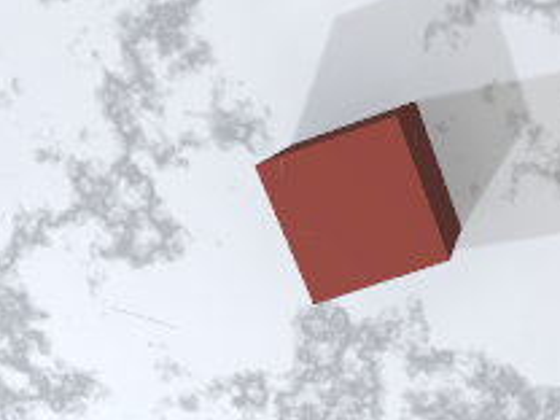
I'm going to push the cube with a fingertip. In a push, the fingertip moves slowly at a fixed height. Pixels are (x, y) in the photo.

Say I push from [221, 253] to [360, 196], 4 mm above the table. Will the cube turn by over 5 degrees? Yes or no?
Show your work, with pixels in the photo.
In the photo, it goes mostly right.
The center of mass is at [366, 199]. Projected to the push's height, it's at [375, 189].
The push's line passes through the center of mass.
Pushing right, through the center of mass, slides it with almost no turn.
Answer: No
